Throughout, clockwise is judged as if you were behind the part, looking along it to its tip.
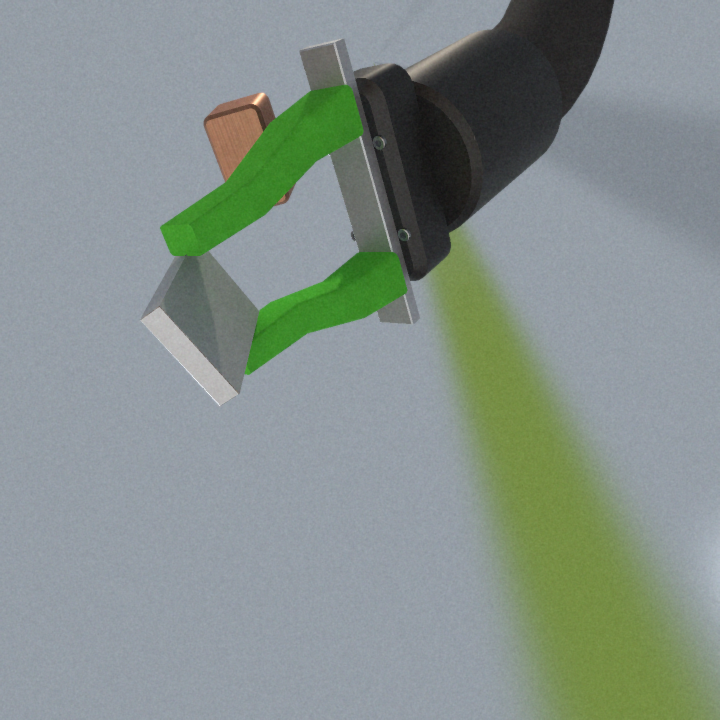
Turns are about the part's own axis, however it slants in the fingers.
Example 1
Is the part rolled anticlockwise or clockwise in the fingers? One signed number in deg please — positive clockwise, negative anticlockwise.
19

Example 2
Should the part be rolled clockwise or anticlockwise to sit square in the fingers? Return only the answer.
Anticlockwise
